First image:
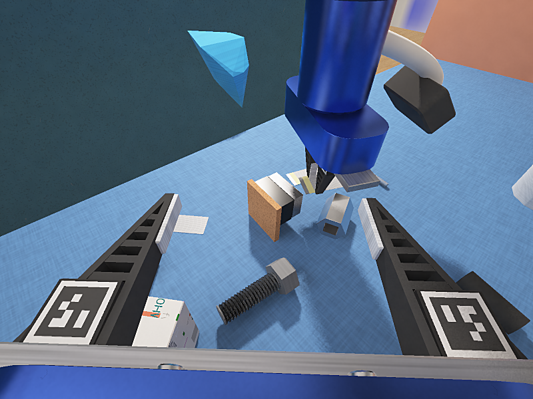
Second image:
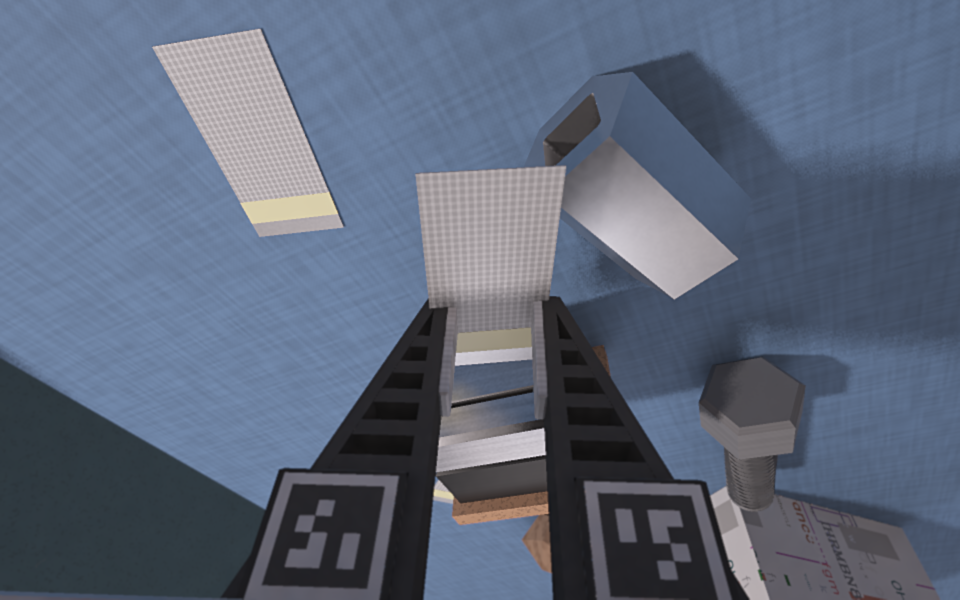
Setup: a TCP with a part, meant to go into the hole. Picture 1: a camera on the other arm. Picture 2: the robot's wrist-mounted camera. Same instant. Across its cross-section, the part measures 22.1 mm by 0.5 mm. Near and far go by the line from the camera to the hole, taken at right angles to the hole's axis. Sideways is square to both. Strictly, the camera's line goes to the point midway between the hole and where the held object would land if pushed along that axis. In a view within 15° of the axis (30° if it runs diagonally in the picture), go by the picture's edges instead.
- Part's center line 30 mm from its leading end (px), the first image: [329, 180]
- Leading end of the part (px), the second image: [489, 361]
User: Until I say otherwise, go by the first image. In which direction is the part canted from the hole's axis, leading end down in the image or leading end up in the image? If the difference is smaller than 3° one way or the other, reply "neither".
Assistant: Up
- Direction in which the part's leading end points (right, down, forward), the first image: [-0.97, 0.19, -0.18]
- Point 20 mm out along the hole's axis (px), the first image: [304, 181]
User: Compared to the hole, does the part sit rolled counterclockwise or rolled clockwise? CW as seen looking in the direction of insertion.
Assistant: Counterclockwise
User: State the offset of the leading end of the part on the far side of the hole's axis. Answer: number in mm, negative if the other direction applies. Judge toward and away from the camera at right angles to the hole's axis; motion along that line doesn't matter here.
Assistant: -3.3
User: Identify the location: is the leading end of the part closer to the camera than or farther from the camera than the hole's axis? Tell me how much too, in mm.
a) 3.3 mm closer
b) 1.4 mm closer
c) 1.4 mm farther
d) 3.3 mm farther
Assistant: a
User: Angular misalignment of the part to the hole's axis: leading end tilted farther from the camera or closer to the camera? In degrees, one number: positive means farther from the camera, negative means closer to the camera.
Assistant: 14.0
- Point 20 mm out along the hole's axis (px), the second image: [457, 341]
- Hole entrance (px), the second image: [492, 396]
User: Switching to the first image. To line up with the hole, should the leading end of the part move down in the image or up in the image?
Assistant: Up
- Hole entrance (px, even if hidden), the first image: [288, 189]
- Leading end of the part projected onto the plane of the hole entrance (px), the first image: [291, 191]
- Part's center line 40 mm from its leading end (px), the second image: [491, 199]
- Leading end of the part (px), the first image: [301, 185]
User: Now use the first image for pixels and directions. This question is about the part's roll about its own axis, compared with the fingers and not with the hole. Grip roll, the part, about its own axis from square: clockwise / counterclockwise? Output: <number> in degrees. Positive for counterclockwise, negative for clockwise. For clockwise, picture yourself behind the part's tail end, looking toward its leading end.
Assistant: 7.7
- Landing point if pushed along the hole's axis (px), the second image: [509, 396]
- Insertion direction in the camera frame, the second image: [0.36, 0.68, 0.64]
